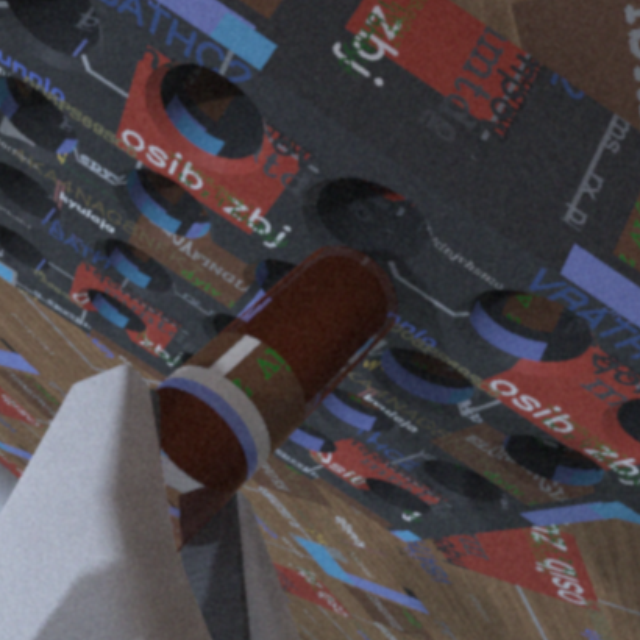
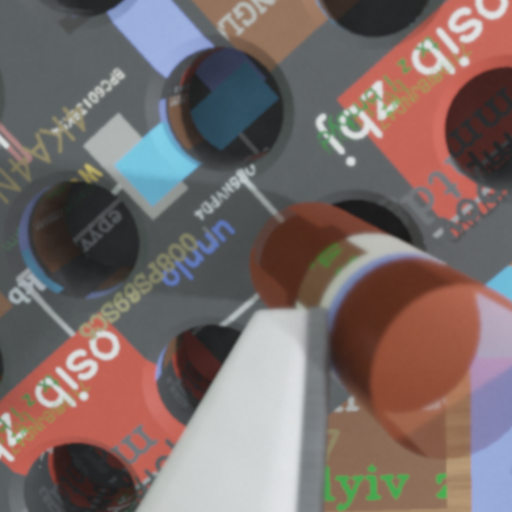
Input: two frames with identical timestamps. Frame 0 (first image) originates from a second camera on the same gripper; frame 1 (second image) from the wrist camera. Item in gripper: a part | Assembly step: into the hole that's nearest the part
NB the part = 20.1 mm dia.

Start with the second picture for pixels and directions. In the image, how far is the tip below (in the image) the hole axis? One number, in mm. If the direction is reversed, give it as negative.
-1.9
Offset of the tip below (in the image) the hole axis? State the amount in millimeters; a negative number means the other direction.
-1.9
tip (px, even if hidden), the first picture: (350, 292)
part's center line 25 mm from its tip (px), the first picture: (272, 366)
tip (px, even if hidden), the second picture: (307, 260)
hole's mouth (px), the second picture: (355, 261)
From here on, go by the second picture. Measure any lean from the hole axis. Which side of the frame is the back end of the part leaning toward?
Right
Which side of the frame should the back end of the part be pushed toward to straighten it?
Left
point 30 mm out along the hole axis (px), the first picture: (289, 362)
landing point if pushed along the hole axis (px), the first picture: (370, 257)
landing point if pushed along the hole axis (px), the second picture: (311, 250)
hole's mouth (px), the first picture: (366, 229)
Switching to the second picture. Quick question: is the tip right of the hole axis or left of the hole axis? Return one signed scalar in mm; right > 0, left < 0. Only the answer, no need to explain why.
-7.6
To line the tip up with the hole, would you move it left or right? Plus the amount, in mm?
7.6 mm right
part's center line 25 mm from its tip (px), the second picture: (354, 296)
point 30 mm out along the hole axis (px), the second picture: (348, 305)
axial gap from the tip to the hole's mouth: 8.5 mm
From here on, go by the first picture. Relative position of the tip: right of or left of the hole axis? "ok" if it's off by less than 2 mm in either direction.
right
